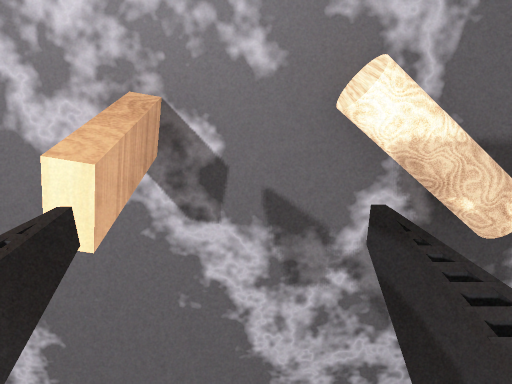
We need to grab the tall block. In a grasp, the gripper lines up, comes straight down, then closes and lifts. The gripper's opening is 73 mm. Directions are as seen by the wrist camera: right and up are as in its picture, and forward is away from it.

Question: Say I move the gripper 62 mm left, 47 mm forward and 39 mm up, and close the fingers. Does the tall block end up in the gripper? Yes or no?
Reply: No
